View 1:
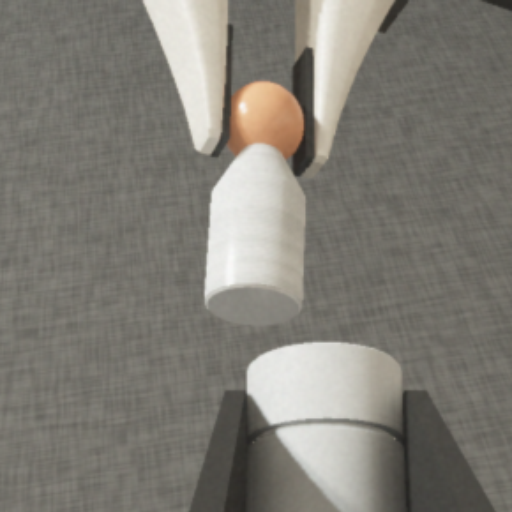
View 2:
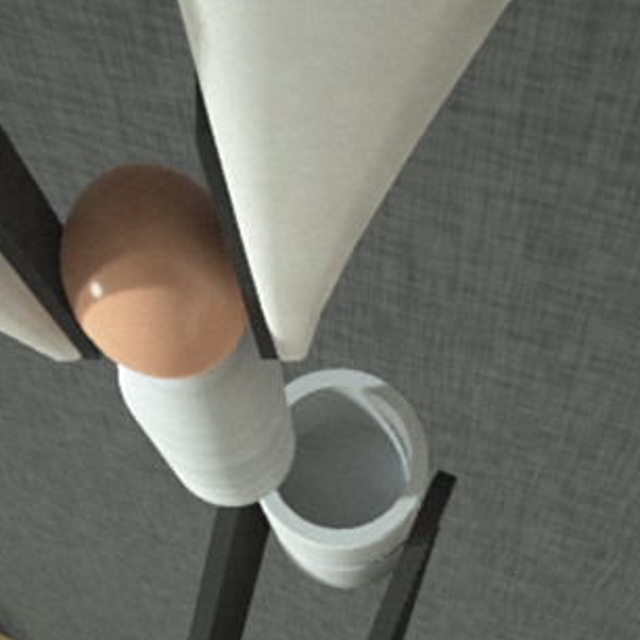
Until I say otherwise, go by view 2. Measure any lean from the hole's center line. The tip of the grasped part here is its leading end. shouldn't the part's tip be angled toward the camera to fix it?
yes
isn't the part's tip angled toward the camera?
no
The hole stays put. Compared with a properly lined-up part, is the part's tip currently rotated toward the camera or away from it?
The tip is rotated 2° away from the camera.
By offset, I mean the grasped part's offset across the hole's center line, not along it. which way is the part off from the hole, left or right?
left
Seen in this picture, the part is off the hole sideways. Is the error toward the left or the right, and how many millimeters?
Toward the left, 13.5 mm
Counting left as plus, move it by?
-13.5 mm
